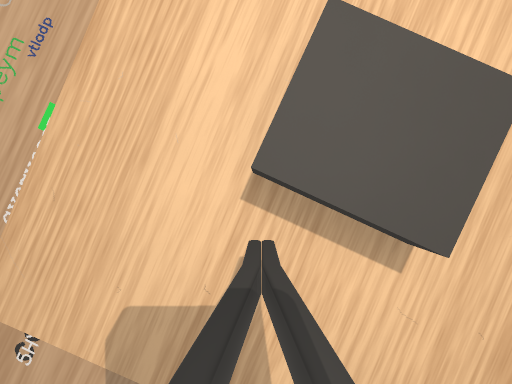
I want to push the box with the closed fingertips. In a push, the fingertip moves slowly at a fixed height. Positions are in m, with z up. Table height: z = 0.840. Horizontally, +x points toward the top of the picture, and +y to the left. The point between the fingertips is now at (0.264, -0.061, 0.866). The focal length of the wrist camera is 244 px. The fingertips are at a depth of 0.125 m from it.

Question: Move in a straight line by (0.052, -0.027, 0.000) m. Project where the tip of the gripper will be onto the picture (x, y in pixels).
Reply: (314, 153)

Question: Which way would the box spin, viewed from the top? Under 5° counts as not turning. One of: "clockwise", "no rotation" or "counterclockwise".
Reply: clockwise

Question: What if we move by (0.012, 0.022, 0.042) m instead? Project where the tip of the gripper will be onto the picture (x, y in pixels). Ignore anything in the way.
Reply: (196, 252)

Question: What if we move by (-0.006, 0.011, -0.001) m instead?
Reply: (240, 267)

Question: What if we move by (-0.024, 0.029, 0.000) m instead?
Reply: (204, 301)

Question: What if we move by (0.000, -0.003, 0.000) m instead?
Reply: (266, 255)
